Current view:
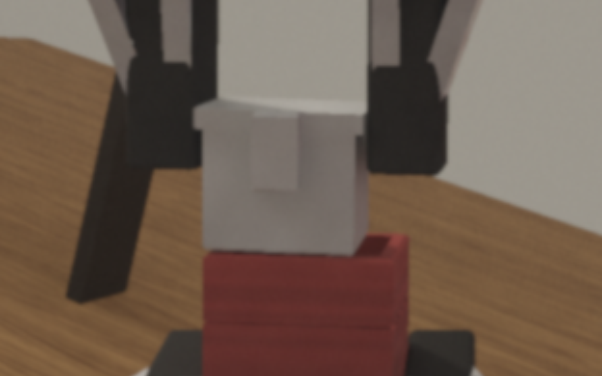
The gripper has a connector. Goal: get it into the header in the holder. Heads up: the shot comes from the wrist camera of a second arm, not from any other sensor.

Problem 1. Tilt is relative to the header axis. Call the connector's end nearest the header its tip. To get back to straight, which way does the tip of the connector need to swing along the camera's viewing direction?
Toward the camera
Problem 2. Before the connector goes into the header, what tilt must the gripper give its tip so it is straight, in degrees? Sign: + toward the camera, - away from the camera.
+3°
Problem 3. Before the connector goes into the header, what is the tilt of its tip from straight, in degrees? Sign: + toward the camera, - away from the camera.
-3°
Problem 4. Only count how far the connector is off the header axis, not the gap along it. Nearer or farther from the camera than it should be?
nearer
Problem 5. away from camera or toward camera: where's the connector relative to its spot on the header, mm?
toward camera, 1.4 mm
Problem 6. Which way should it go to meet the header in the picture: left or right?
Right
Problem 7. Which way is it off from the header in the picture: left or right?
Left
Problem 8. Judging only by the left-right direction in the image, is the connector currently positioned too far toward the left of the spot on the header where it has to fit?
Yes
